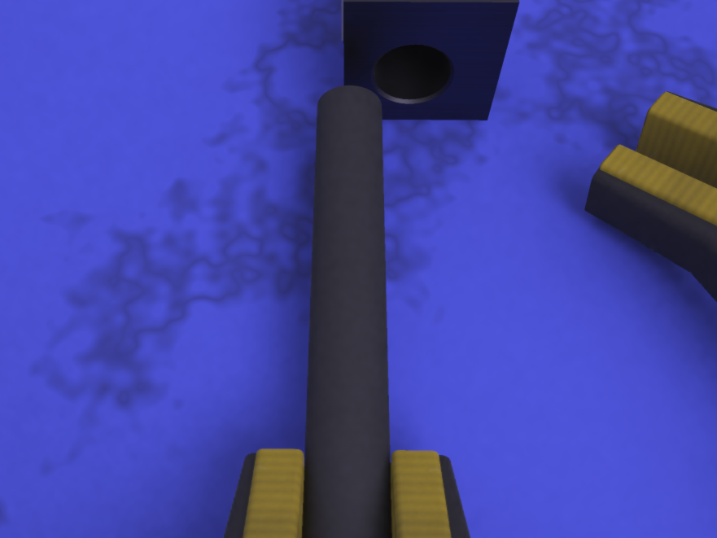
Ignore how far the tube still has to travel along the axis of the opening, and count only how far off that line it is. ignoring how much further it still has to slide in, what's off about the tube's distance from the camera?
it's too far
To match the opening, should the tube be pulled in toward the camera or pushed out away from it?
Pulled in
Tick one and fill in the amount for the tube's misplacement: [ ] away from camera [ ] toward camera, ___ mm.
Away from camera, 1.4 mm
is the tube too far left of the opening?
yes
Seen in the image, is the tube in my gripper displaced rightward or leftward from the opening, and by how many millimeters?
Leftward, 15.9 mm
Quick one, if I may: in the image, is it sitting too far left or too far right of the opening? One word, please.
left
